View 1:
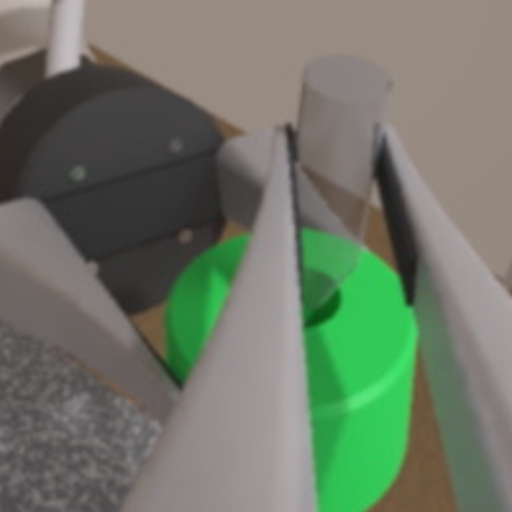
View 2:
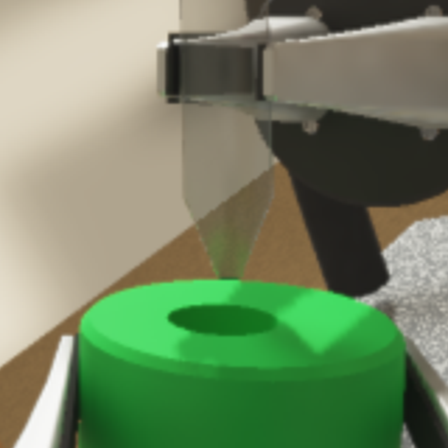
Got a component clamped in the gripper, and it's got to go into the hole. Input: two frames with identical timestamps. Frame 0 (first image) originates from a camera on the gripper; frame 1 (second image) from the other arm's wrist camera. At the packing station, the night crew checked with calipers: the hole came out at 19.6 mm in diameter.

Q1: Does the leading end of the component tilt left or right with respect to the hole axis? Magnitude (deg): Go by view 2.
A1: 2.4° right
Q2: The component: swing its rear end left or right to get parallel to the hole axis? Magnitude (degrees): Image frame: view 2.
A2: 2.4° right
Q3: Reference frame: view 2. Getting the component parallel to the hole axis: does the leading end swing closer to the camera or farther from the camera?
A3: farther
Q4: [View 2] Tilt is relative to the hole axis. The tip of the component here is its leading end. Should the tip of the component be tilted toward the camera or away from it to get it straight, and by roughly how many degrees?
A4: Away from the camera, 5.8°
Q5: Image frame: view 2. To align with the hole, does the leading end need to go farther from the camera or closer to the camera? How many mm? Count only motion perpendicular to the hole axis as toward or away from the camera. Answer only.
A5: 8.0 mm closer
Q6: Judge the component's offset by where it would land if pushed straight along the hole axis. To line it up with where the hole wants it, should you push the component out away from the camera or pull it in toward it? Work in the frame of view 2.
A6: Pull in
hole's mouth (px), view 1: [299, 295]
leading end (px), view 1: [311, 302]
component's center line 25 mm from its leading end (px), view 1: [326, 211]
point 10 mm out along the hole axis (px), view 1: [300, 259]
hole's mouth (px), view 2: [222, 318]
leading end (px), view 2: [229, 278]
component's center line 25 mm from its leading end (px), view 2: [226, 142]
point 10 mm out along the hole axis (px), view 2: [223, 262]
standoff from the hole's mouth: 5.3 mm
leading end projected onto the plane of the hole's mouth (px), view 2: [228, 306]
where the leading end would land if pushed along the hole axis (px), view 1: [311, 321]
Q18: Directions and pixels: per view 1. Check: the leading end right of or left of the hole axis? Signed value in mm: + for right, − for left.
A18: +2.9
